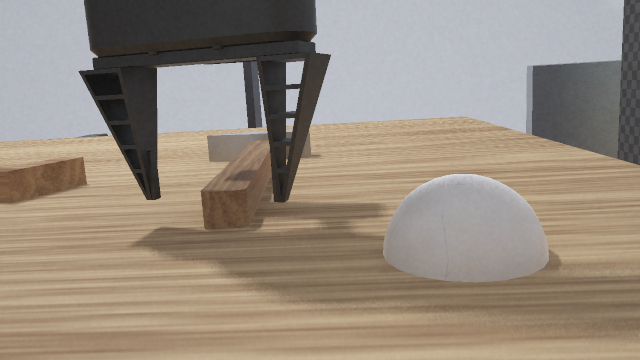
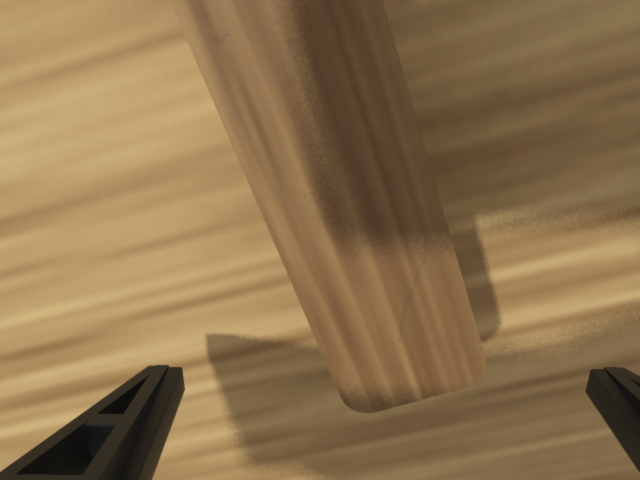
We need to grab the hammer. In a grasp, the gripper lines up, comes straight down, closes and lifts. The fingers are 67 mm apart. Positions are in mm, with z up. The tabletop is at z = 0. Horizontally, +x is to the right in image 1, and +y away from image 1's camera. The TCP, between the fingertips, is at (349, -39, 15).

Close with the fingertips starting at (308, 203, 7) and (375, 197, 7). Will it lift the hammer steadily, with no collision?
Yes.
